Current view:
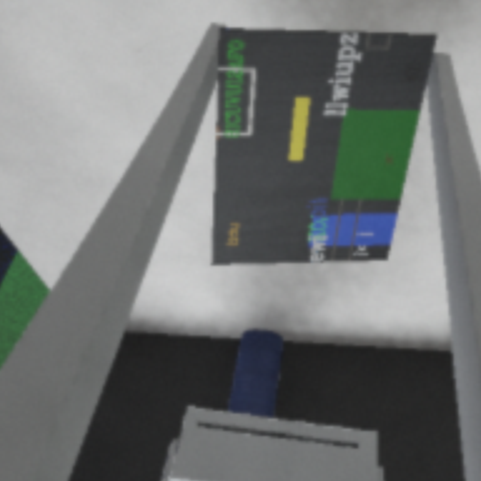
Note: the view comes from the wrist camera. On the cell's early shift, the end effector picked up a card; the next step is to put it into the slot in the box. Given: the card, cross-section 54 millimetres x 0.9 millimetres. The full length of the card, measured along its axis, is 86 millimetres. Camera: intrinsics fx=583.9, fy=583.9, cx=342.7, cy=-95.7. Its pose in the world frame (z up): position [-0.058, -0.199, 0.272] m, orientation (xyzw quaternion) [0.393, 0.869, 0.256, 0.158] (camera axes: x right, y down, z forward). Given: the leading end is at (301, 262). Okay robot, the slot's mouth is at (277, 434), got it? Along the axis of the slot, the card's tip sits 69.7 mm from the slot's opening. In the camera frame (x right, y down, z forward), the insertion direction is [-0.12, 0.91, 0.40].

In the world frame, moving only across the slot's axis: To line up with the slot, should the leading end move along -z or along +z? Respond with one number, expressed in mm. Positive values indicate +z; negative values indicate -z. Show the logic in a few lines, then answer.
Move right ≈ -0.4 mm, along [-0.56, 0.83, 0.00]
Move farther from the camera ≈ -12.4 mm, along [0.16, 0.11, -0.98]
z: -0.4 × 0.0 + -12.4 × -0.98 = 12.2 mm
Answer: +12.2
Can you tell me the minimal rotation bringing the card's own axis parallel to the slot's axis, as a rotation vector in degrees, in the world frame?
[0, 0, 0]
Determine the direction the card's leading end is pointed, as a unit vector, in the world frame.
[0.81, 0.55, 0.19]
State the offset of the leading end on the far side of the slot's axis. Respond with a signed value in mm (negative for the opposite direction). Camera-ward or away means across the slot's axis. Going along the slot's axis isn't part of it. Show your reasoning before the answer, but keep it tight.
Leading end at (301, 262), slot at (277, 434)
Gap along the axis ≈ 69.7 mm
Pushed straight in, it lands at (284, 391)
Its miss has a component of 43.3 px farther from the camera
Scale that way ≈ 3.5 px/mm
Offset = 43.3 / 3.5 = 12.4 mm
Answer: +12.4
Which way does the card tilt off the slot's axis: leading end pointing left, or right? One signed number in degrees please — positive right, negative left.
0
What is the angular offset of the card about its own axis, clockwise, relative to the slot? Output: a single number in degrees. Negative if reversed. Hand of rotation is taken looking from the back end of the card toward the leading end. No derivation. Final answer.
-9
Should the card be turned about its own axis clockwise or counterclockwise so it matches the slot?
Clockwise
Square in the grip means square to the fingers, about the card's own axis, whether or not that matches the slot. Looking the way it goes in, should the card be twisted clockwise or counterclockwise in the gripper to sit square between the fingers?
It should be twisted clockwise in the gripper.
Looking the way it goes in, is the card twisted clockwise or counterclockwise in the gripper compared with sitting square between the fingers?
It's twisted counterclockwise in the gripper.
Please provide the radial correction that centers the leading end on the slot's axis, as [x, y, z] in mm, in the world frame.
[-1.7, -1.7, 12.1]
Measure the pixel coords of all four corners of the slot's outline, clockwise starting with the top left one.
(200, 421), (355, 442), (354, 447), (199, 426)
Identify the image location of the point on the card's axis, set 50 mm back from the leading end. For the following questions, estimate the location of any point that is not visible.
(317, 140)
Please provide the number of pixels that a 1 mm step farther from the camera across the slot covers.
3.7
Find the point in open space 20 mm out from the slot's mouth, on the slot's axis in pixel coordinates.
(281, 401)
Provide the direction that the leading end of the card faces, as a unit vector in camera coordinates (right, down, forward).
[-0.12, 0.91, 0.40]
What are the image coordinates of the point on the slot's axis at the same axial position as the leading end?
(294, 303)
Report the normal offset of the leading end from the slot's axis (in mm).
12.4 mm
